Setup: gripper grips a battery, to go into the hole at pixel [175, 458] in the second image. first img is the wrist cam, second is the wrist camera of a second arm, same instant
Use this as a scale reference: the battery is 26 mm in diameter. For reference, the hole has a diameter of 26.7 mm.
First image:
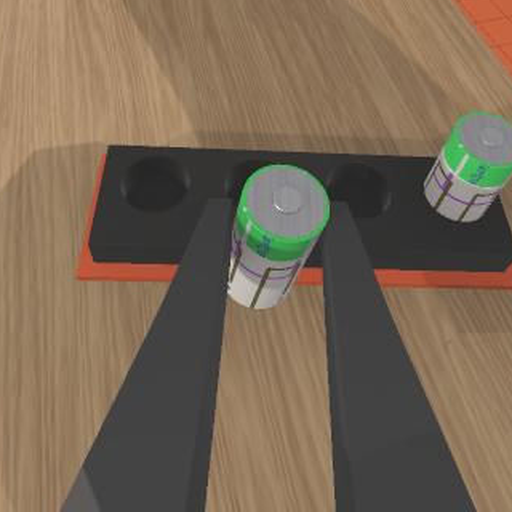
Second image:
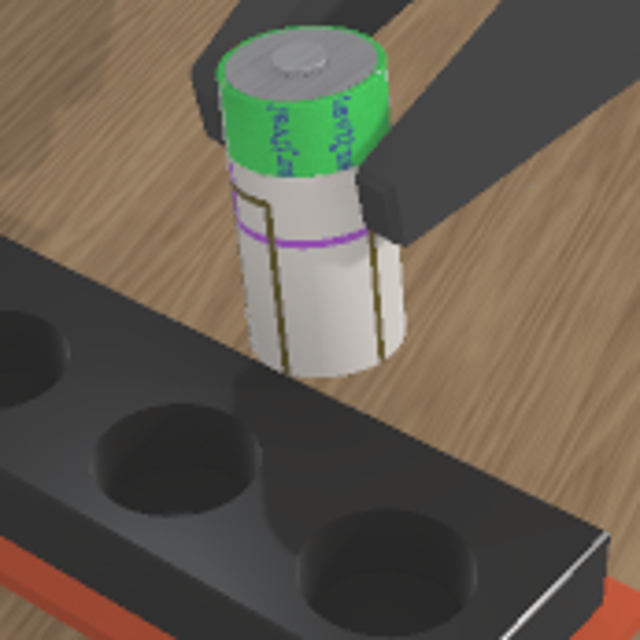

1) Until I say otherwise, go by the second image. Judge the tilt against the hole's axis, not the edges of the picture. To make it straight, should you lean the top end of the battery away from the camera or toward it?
toward

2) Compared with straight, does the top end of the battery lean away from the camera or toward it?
away

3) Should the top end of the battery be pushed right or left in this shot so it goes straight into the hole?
Right.

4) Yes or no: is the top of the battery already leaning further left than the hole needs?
yes

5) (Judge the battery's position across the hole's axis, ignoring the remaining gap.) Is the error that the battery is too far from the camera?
Yes

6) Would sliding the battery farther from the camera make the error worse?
Yes
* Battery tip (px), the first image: [256, 273]
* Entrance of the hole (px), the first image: [258, 186]
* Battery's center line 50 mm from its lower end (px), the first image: [286, 200]
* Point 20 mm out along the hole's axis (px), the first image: [262, 156]
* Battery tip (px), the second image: [327, 334]
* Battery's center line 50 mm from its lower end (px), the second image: [300, 63]
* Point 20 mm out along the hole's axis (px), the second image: [168, 359]
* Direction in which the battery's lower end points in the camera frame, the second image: [0.10, 0.80, 0.59]
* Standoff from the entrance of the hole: 1 mm
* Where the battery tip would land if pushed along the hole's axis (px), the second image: [327, 340]
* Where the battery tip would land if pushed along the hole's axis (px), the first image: [256, 274]

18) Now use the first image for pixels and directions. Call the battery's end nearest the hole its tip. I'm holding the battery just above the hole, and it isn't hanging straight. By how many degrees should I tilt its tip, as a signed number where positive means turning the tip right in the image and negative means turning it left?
6°
